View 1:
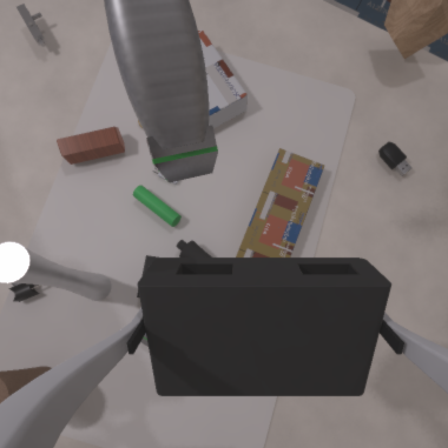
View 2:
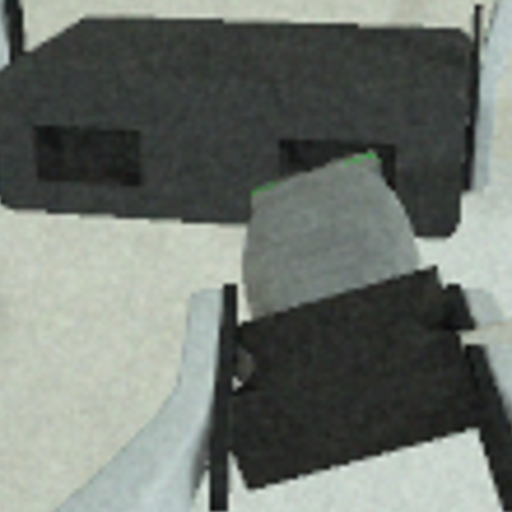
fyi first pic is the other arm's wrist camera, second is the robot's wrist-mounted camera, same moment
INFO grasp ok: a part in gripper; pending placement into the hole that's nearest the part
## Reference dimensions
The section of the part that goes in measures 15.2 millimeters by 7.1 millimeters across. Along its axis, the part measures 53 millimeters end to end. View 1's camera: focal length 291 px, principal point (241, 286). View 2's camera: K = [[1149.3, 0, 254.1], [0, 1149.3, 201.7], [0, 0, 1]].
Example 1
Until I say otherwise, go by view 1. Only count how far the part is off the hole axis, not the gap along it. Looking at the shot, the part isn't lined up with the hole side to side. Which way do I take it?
Right
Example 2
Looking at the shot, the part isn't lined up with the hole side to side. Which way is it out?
Left
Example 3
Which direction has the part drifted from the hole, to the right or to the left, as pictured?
It has drifted to the left.
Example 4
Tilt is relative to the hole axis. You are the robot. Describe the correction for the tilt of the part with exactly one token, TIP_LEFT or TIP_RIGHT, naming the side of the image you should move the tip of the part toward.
TIP_LEFT
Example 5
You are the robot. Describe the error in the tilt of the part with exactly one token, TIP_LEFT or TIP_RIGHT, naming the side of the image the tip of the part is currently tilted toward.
TIP_RIGHT
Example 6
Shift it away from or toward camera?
Away
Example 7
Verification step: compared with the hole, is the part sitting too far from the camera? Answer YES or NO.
NO
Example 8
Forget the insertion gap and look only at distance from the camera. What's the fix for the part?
Move it away from the camera.
